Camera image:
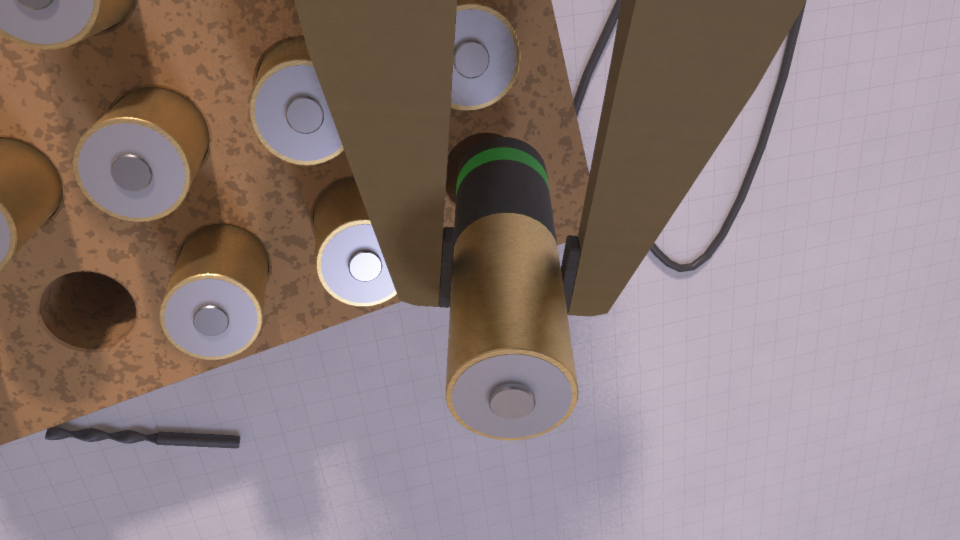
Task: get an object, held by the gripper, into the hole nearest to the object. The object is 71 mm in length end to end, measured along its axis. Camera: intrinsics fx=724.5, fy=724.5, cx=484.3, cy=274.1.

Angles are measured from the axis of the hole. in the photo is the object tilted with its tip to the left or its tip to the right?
right
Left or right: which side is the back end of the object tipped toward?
Left
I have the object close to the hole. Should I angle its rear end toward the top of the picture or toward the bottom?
Top
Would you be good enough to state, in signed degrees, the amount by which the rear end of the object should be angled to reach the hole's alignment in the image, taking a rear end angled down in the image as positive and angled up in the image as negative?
-12°
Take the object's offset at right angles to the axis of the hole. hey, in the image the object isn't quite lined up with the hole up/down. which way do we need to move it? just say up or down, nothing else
down
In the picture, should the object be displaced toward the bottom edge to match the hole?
Yes
